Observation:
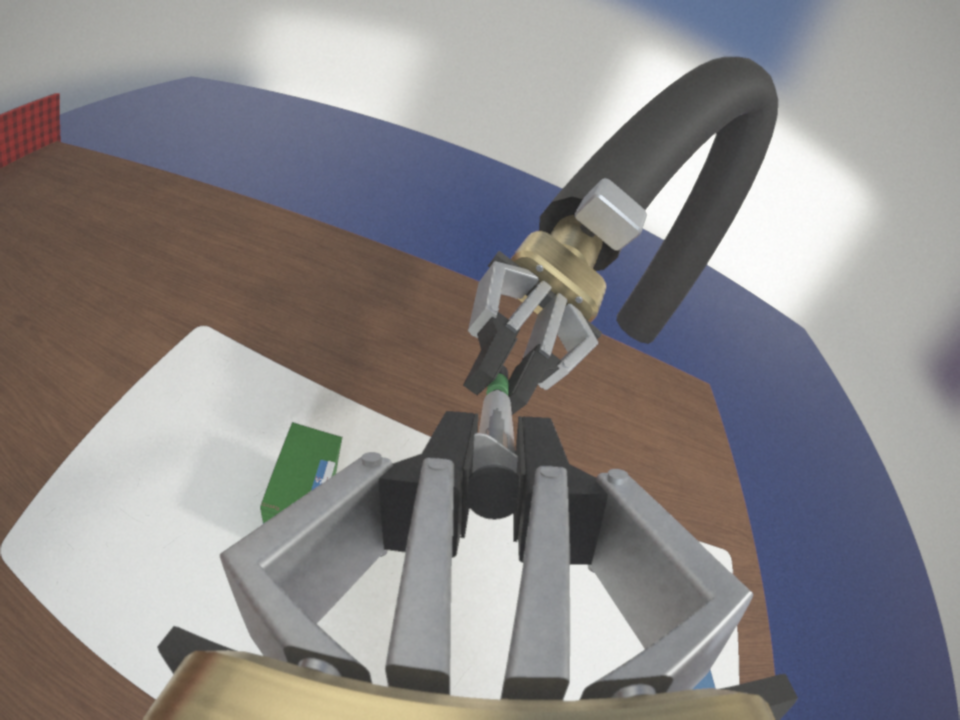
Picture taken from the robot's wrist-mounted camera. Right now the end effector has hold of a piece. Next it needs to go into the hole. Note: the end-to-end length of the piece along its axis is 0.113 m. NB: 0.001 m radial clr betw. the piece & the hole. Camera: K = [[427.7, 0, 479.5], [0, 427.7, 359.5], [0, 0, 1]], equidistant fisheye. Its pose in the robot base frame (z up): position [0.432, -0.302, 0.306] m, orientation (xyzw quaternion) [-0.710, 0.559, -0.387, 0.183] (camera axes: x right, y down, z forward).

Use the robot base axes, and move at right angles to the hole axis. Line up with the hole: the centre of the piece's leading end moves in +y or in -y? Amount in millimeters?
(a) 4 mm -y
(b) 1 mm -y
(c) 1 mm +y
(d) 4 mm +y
b
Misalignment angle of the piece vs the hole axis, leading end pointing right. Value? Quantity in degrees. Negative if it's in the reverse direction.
-1
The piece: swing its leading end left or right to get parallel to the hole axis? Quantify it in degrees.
1° right
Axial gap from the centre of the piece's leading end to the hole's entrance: 9 mm
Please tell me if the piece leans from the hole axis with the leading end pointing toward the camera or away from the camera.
Away
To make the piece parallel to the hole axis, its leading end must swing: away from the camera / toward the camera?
Toward
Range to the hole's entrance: 22.1 cm
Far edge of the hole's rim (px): x=496, y=400
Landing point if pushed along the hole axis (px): x=497, y=387
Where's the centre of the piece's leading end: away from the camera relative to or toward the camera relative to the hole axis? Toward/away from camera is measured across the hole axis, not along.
Toward
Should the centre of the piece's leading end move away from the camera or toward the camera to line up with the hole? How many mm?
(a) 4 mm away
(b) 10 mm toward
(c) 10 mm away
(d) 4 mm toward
a
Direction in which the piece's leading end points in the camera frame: [0.05, -0.14, 0.99]
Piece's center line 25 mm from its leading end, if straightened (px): x=495, y=411
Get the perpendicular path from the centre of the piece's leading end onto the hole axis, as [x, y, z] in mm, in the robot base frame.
[-1.7, -1.1, -3.3]
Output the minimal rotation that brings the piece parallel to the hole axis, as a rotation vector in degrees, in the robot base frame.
[0, -6, 1]
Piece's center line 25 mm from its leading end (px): x=496, y=405
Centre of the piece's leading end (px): x=497, y=393
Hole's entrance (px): x=497, y=394
